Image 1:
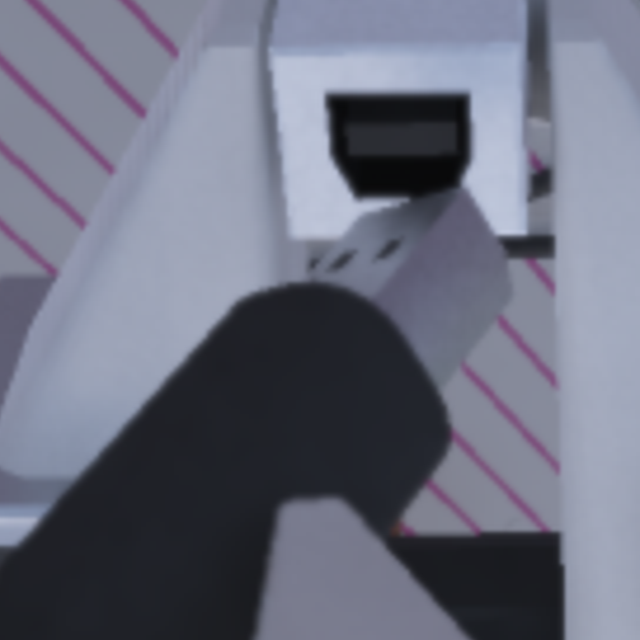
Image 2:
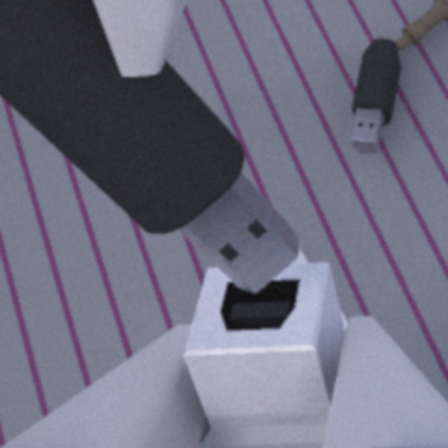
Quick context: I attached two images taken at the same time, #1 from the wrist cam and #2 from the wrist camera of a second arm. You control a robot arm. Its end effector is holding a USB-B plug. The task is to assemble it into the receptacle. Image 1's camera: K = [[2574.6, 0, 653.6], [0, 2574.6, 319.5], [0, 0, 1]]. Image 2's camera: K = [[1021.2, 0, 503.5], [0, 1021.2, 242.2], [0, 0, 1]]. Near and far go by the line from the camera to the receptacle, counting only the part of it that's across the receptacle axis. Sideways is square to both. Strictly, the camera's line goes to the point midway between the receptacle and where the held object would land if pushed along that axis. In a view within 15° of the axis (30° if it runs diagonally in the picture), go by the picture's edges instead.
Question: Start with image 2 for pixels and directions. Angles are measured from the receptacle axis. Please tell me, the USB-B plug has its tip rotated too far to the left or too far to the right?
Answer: Too far to the right.
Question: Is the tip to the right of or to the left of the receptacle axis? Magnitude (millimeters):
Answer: right, 2 mm
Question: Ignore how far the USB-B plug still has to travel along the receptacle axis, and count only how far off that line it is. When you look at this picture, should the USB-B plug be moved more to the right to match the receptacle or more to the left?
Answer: left
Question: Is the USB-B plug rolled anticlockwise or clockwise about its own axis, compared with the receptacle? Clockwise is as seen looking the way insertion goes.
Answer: anticlockwise
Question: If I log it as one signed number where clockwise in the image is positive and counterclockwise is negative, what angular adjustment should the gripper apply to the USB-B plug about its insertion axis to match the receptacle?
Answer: 30°
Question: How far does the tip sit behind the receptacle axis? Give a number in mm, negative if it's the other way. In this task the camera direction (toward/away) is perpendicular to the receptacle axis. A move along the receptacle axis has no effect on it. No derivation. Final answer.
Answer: -2
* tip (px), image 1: (447, 250)
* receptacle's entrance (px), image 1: (401, 146)
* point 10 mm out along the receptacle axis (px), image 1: (391, 249)
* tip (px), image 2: (268, 260)
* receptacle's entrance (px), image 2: (258, 304)
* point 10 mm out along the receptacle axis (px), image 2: (238, 238)
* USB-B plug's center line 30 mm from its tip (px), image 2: (55, 45)
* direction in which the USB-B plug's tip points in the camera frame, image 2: [0.47, 0.63, 0.62]
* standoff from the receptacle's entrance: 8 mm
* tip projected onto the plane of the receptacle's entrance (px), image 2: (283, 313)
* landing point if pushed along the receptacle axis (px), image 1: (453, 168)
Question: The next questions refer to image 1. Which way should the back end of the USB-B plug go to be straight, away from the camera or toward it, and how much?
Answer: Toward the camera, 5 degrees.
